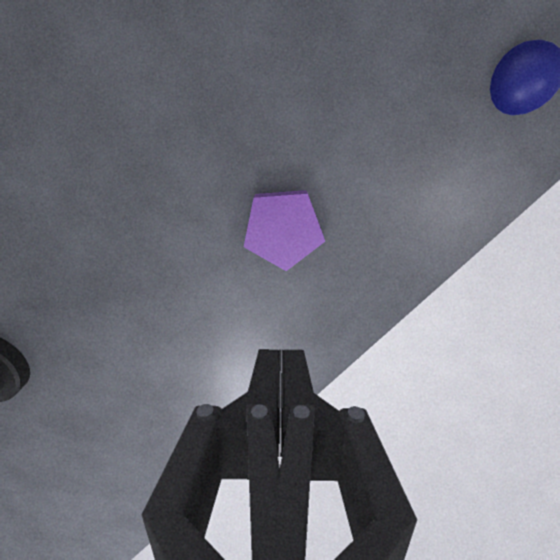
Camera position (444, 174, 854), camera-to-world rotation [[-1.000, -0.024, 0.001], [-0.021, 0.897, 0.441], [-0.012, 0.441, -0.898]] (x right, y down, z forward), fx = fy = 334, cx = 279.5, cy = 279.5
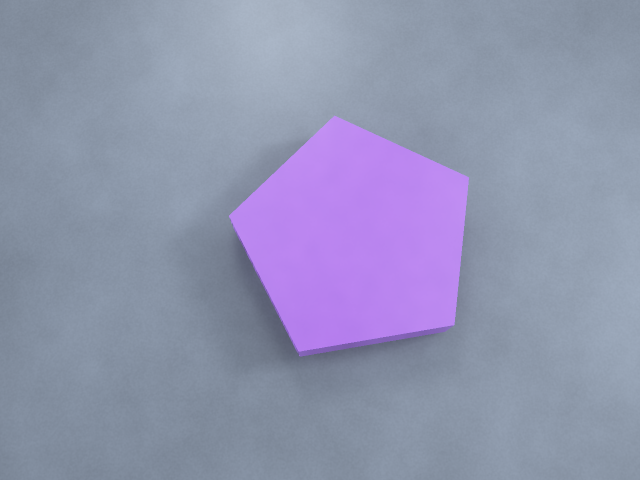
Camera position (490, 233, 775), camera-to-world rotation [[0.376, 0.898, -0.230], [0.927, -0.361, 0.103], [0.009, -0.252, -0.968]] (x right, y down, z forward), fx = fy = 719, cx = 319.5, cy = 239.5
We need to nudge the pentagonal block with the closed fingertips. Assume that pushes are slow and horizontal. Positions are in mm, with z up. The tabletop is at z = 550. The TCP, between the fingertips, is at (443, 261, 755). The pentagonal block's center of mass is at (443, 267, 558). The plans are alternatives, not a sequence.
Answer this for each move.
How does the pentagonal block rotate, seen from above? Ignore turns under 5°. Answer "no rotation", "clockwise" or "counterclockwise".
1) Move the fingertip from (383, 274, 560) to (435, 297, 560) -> clockwise
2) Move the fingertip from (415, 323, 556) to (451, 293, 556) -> clockwise
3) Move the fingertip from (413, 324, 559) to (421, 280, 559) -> counterclockwise
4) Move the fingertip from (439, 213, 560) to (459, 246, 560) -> counterclockwise
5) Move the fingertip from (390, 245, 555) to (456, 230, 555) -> counterclockwise
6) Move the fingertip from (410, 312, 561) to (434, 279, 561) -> no rotation
